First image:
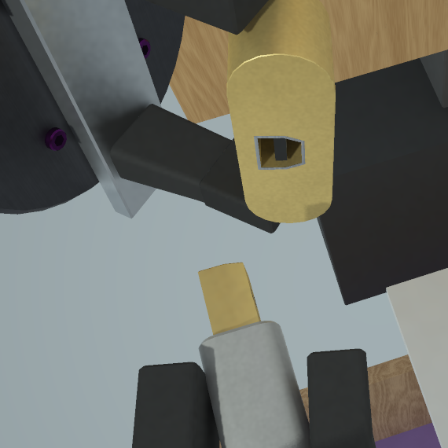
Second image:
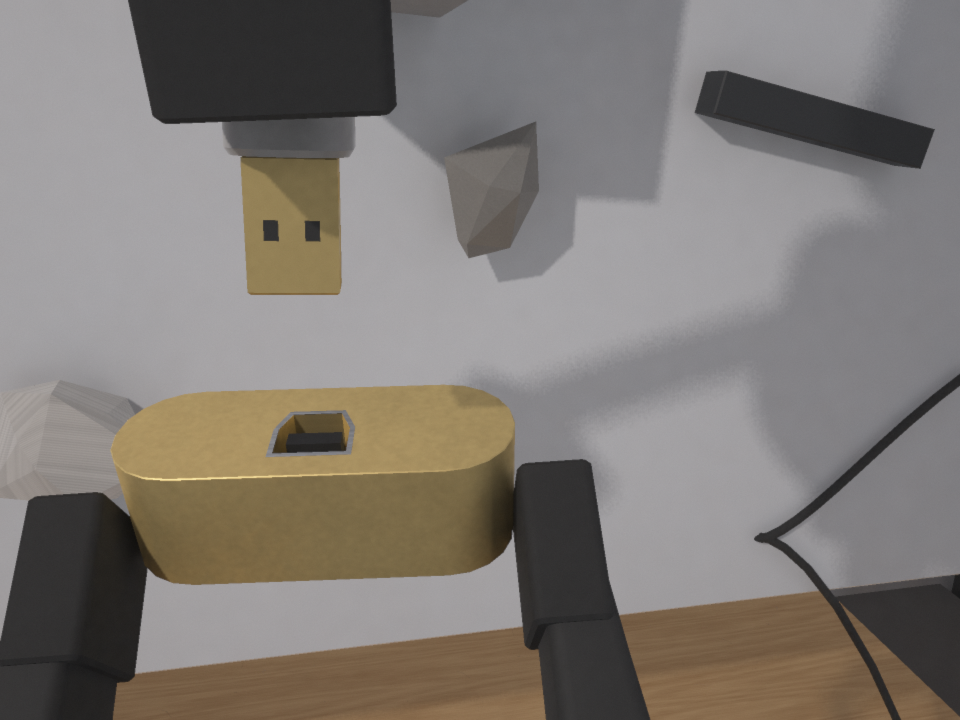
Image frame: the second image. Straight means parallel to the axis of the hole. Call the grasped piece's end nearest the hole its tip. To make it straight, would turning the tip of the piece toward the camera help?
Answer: No
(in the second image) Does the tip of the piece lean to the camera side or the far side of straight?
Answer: It leans to the camera side, by 13°.
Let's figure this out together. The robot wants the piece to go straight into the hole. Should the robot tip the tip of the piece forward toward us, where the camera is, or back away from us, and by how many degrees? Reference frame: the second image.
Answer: Back away from us, 13 degrees.
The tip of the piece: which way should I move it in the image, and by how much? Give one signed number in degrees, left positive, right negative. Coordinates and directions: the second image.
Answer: -6°
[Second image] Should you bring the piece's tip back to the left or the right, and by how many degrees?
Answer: The right, 6°
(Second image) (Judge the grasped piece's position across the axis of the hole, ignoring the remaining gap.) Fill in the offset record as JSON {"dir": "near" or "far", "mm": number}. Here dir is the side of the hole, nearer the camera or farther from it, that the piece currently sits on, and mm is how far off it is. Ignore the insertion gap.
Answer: {"dir": "near", "mm": 10.2}
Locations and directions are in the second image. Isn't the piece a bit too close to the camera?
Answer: Yes
